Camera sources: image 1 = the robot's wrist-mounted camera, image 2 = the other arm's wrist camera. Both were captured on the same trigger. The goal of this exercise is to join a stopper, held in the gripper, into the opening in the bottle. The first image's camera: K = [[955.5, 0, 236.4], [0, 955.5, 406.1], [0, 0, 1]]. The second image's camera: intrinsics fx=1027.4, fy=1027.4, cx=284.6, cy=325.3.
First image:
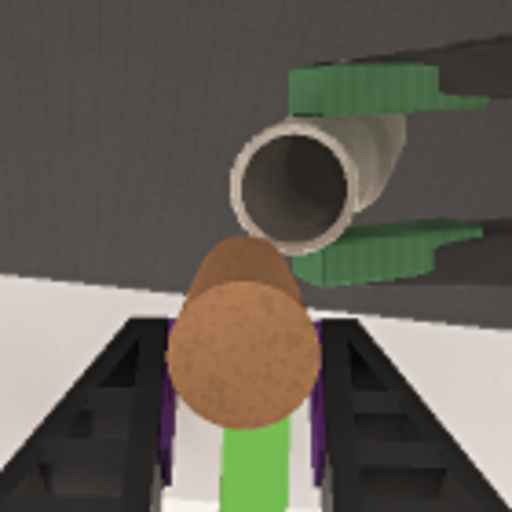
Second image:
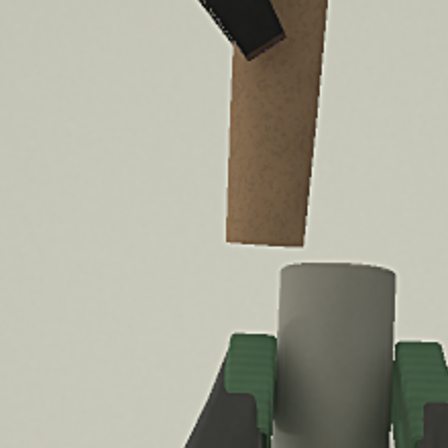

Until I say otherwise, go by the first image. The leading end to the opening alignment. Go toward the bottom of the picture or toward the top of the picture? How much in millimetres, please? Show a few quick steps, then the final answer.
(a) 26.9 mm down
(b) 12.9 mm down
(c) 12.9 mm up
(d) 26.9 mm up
Leading end at (244, 281), opening at (293, 189)
Gap along the axis ≈ 5.0 mm
Pushed straight in, it lands at (250, 274)
Its miss has a component of 86.1 px toward the bottom of the picture
Scale that way ≈ 6.69 px/mm
Offset = 86.1 / 6.69 = 12.9 mm
=> c

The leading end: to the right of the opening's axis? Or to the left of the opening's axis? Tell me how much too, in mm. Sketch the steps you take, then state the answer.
Leading end at (244, 281), opening at (293, 189)
Gap along the axis ≈ 5.0 mm
Pushed straight in, it lands at (250, 274)
Its miss has a component of 42.0 px left
Scale that way ≈ 6.58 px/mm
Offset = 42.0 / 6.58 = 6.4 mm
=> 6.4 mm left

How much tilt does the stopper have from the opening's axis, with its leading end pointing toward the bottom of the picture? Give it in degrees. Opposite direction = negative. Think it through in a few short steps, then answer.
Leading end at (244, 281)
30 mm back along its center line: (243, 325)
If it were straight, that would be at (197, 332)
The difference has a component of 8.1 px toward the top of the picture
At about 8.18 px/mm, that's 8.1 / 8.18 = 1.0 mm
Its tail end leans asin(1.0 / 30) = 2° that way, so its leading end points toward the bottom of the picture
=> 2
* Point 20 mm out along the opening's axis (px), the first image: (271, 207)
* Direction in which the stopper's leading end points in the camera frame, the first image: [0.01, -0.30, 0.95]
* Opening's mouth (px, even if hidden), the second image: (338, 271)
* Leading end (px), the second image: (264, 244)
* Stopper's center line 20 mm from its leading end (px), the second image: (272, 127)
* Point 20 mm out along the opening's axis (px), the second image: (343, 153)
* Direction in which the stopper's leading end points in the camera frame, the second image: [-0.07, 0.99, 0.10]
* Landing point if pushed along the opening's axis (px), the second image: (263, 273)

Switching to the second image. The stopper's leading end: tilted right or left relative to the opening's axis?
Left

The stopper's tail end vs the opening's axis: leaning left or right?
Right

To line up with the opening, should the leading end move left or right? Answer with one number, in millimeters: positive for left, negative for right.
-12.7

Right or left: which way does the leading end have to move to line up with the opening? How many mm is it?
12.7 mm right
